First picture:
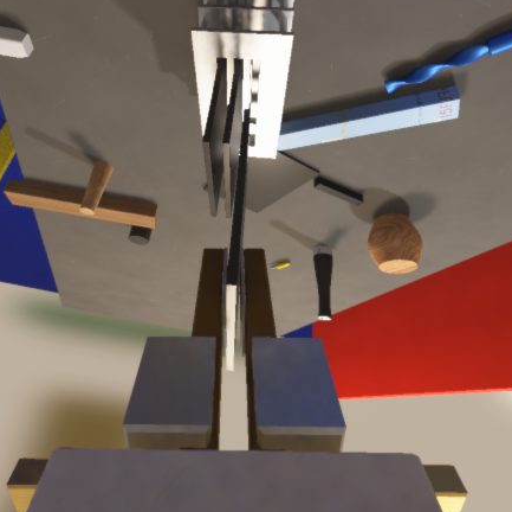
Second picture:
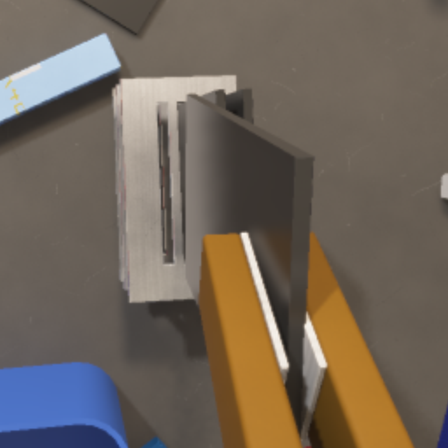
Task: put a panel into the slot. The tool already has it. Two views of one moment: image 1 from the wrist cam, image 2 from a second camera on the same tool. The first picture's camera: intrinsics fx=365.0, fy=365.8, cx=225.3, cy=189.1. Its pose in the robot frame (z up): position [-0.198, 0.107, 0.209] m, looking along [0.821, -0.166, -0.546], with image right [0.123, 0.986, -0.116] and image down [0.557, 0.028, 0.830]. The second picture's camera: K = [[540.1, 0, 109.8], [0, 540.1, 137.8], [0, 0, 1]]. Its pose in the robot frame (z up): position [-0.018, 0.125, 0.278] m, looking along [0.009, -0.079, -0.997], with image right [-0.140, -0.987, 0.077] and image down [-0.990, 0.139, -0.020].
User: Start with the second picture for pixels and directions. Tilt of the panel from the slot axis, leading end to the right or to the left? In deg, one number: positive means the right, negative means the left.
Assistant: 1

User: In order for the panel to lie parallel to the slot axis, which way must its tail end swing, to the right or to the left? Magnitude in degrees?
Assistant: right, 1°

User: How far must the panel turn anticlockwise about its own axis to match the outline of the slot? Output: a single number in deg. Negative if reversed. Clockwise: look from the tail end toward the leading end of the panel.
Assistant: 0

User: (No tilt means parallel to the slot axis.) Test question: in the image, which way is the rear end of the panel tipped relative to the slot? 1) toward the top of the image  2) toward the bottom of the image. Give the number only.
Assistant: 2

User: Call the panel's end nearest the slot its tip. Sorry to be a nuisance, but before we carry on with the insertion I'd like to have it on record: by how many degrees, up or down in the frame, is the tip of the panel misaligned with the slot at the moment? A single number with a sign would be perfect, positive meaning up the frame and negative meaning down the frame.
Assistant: +12°

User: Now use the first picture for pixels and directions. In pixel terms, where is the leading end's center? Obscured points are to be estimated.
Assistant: [244, 162]

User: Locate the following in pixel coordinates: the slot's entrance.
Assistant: [252, 108]

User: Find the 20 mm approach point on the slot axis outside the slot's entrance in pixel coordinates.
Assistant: [250, 132]

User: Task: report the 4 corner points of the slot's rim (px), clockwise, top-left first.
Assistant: [250, 59], [260, 60], [254, 146], [247, 146]

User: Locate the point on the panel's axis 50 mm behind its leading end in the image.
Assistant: [239, 232]

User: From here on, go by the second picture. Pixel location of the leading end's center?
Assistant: [190, 189]

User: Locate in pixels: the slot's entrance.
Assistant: [166, 183]

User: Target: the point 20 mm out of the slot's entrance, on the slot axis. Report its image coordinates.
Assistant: [174, 186]

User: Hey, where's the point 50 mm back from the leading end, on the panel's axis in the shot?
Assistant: [227, 241]

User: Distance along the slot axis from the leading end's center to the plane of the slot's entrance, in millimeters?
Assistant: 41.9 mm

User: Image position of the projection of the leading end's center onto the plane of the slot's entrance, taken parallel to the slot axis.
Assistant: [168, 182]

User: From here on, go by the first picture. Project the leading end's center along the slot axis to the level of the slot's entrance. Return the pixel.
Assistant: [250, 109]

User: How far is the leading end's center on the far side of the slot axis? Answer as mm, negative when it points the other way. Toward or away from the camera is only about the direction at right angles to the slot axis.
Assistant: 0.6

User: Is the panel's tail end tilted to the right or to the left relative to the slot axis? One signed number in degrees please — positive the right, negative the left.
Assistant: 1

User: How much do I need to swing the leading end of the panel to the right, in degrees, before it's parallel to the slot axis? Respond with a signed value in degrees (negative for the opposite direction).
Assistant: 1
